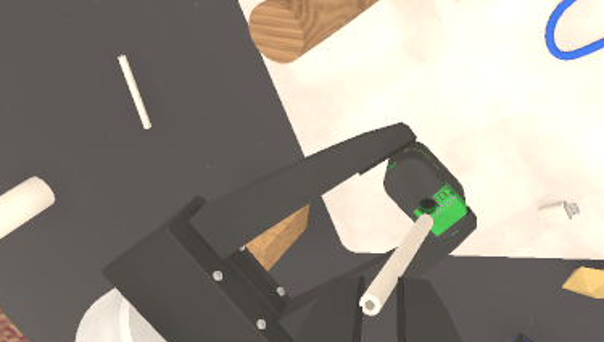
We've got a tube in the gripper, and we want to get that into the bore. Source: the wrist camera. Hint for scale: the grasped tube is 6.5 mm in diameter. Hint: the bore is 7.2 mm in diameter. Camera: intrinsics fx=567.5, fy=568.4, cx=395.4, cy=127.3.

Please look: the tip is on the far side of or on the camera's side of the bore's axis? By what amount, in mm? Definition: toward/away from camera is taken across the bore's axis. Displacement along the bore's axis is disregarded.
Far side, 3 mm
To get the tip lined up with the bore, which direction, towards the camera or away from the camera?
Towards
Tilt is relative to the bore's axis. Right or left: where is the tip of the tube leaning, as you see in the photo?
right
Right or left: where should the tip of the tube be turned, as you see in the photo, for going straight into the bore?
left
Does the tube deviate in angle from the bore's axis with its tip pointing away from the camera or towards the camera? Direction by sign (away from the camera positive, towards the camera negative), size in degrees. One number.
5.1
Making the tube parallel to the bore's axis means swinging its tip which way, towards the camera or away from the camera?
Towards
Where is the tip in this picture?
(425,221)
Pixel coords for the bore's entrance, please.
(427,207)
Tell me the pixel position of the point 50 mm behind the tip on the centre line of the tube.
(391,272)
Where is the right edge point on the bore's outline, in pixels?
(436,207)
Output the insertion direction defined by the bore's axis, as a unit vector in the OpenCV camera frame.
[0.06, -0.27, 0.96]
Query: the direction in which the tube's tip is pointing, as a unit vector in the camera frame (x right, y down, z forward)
[0.27, -0.18, 0.95]
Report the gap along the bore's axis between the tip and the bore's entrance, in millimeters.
8 mm
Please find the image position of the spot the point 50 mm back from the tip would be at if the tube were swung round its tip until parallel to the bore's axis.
(423,288)
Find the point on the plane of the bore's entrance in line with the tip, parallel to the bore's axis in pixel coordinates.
(425,213)
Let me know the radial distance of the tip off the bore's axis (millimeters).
3 mm
